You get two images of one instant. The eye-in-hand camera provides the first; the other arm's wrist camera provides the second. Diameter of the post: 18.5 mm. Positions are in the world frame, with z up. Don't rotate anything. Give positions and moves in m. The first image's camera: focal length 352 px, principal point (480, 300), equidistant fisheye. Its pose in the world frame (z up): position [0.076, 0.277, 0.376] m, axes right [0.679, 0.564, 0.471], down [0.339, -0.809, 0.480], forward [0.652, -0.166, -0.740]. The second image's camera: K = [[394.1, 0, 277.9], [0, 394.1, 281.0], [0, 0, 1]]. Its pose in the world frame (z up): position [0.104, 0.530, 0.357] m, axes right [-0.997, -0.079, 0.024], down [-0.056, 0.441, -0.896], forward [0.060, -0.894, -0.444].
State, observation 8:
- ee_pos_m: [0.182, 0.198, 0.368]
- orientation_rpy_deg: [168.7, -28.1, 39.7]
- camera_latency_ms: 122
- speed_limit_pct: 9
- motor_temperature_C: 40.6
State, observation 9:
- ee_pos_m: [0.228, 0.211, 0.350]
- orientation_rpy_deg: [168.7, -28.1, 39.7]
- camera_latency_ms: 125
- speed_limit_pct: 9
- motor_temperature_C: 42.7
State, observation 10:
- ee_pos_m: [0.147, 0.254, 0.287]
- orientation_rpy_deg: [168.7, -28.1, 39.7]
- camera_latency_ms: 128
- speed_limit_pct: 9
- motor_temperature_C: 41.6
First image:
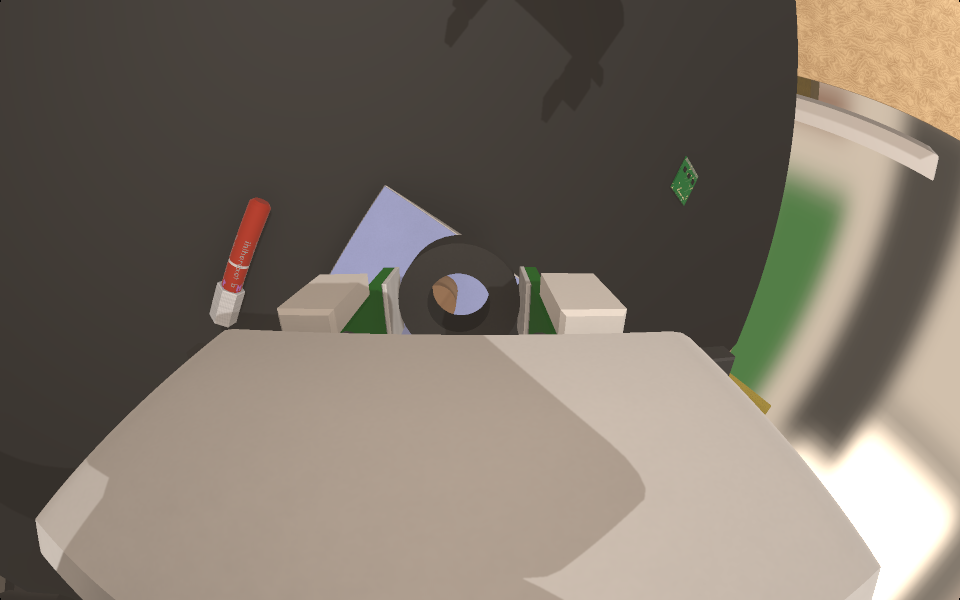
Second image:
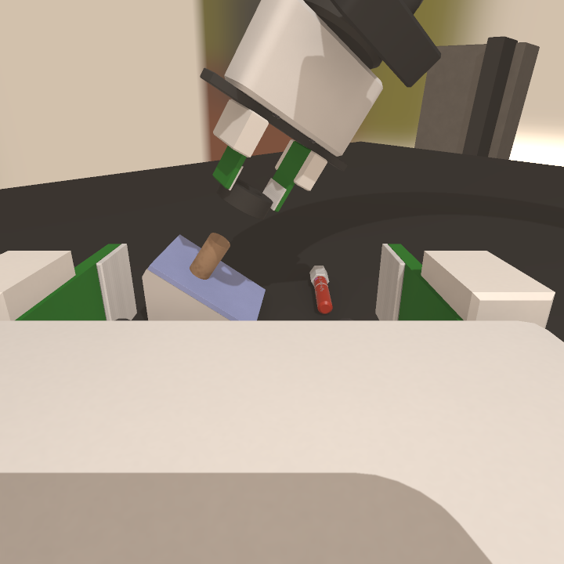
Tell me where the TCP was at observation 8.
[0.182, 0.198, 0.368]

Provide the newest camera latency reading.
128 ms
